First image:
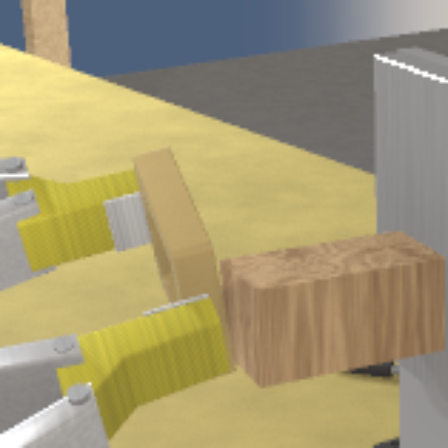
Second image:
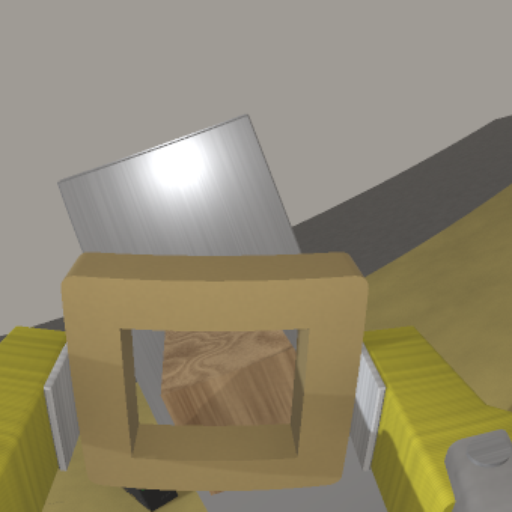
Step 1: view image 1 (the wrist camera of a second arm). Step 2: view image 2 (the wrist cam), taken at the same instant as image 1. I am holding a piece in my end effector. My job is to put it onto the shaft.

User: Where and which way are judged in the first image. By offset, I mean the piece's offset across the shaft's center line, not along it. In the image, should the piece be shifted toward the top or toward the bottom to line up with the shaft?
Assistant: Toward the bottom

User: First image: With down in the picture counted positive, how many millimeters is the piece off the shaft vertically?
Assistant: -17 mm

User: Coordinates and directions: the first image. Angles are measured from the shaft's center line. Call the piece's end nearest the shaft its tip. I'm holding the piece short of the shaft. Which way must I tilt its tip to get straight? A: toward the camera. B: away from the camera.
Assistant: B

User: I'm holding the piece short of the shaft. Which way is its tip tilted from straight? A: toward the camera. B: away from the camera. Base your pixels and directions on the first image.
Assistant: A

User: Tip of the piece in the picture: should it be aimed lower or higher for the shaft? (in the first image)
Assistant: lower

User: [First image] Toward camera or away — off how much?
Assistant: 5 mm toward the camera.

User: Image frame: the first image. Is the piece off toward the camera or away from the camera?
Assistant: toward the camera

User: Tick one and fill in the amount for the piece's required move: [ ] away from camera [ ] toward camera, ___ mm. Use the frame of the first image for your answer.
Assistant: Away from camera, 5 mm
